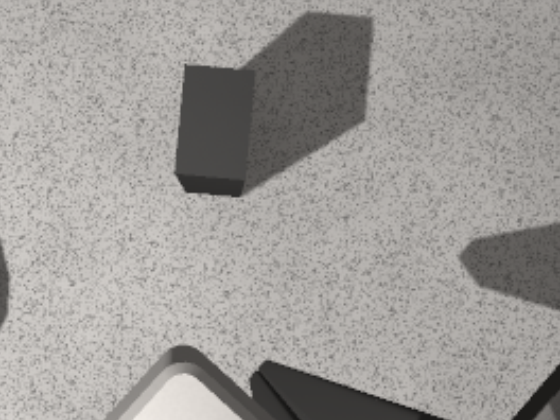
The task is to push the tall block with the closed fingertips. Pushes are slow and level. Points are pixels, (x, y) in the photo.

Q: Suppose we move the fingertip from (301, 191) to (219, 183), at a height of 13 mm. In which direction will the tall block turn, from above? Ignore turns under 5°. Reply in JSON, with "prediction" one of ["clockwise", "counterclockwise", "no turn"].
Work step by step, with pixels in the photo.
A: In the photo, it goes mostly left.
The center of mass is at (216, 139). Projected to the push's height, it's at (216, 149).
The push's line passes below the center of mass.
Pushing left, below the center of mass, turns it clockwise.
Answer: {"prediction": "clockwise"}
